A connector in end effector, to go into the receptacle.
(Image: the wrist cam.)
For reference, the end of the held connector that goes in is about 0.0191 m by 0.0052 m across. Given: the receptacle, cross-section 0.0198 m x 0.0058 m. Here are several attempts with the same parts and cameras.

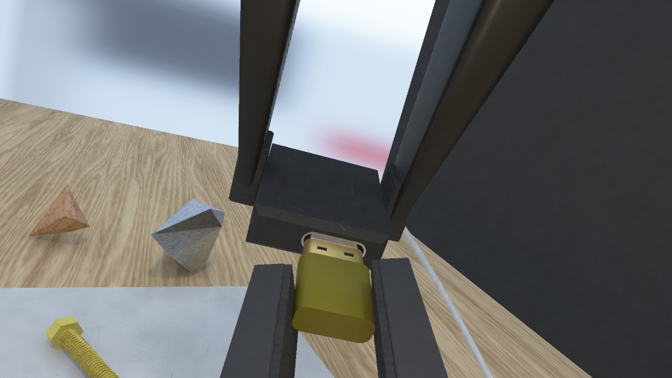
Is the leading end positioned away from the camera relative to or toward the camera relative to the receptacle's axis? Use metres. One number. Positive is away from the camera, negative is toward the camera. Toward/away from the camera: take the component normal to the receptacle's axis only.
0.0000
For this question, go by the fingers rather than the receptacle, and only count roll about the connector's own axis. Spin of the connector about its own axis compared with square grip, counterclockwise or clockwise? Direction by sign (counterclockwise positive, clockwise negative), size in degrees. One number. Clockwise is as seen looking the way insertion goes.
-19
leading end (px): [333, 249]
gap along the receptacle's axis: 0.0019 m

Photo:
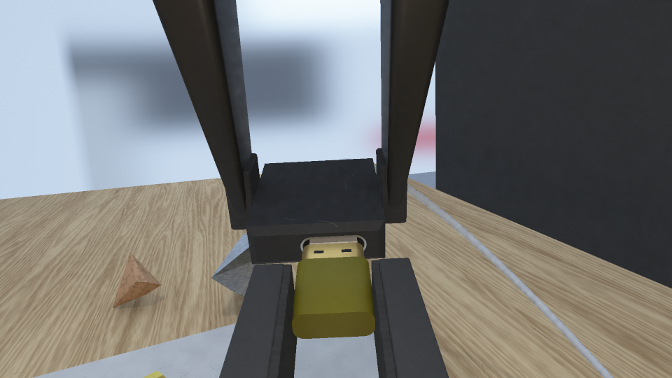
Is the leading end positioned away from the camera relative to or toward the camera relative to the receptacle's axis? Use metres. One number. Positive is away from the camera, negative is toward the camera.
-0.0001
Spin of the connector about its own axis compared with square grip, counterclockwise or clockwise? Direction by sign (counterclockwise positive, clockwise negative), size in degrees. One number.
0
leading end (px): [333, 249]
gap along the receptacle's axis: 0.0024 m

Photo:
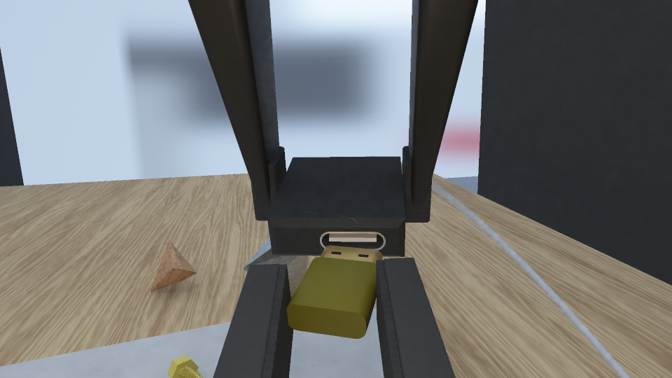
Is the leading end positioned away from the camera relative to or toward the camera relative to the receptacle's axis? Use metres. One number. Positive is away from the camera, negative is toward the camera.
0.0023
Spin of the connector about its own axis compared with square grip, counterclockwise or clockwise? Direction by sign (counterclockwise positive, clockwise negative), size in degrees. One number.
-1
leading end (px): [353, 254]
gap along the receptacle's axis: 0.0038 m

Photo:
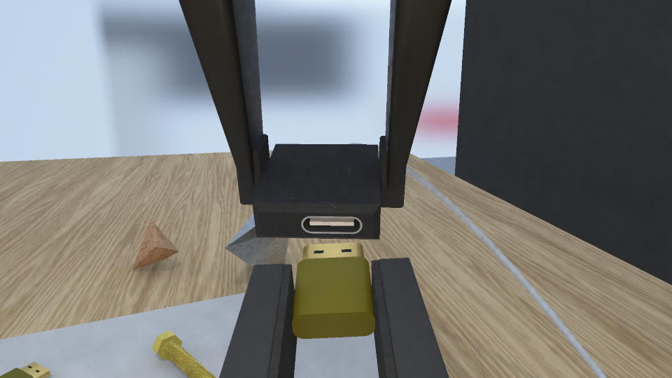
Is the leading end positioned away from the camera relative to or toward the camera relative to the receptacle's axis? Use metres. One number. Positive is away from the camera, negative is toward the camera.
-0.0013
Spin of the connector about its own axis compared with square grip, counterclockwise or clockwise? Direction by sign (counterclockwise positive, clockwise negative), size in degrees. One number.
0
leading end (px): [333, 249]
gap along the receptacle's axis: 0.0154 m

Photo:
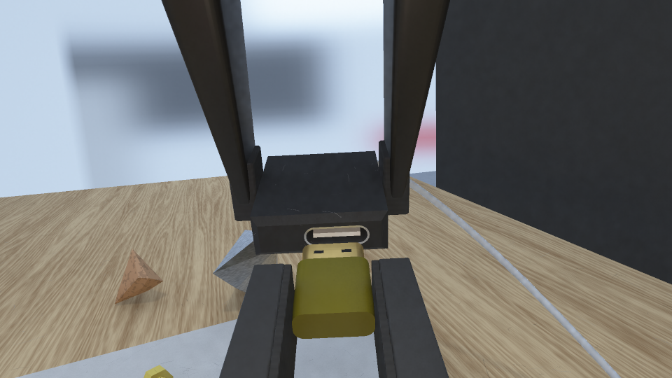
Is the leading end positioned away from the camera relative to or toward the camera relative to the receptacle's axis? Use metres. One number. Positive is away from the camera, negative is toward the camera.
0.0020
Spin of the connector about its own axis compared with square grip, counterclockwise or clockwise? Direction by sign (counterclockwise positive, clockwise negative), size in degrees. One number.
0
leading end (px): [333, 249]
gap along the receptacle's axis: 0.0048 m
